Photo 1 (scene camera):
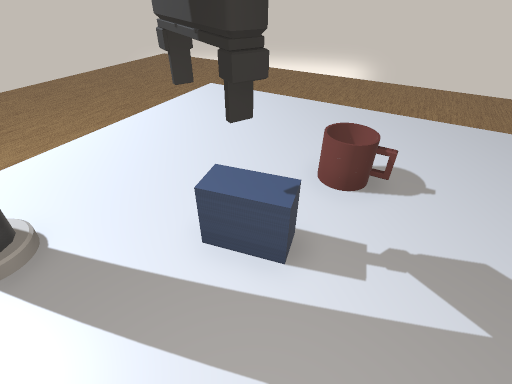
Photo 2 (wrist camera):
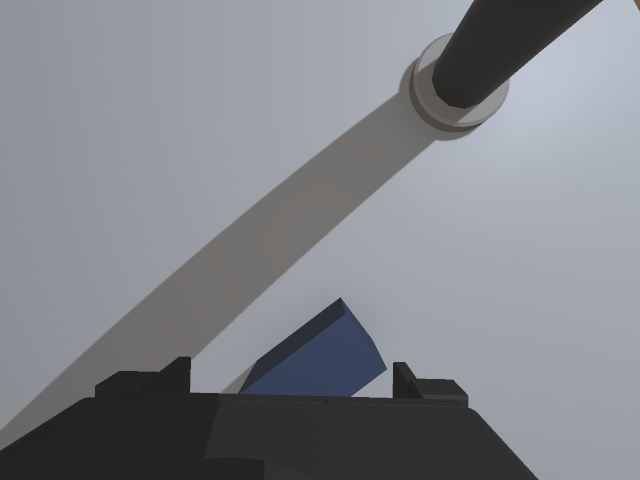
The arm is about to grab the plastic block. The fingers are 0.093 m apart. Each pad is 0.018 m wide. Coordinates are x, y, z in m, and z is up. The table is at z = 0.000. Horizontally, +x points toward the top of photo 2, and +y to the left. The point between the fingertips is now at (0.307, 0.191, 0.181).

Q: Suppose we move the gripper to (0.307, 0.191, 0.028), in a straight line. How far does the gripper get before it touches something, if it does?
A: About 0.122 m

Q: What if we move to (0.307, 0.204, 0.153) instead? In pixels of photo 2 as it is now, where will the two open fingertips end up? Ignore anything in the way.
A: (185, 356) and (356, 360)

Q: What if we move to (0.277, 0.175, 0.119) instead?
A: (253, 386) and (398, 390)

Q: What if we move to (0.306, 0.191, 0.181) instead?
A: (191, 377) and (392, 383)

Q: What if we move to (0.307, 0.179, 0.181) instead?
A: (216, 375) and (417, 380)

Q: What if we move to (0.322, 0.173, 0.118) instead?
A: (256, 314) and (401, 318)

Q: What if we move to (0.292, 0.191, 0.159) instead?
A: (206, 388) and (384, 393)

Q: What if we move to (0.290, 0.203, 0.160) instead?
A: (182, 392) and (360, 397)

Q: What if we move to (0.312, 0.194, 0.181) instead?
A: (182, 364) and (384, 369)
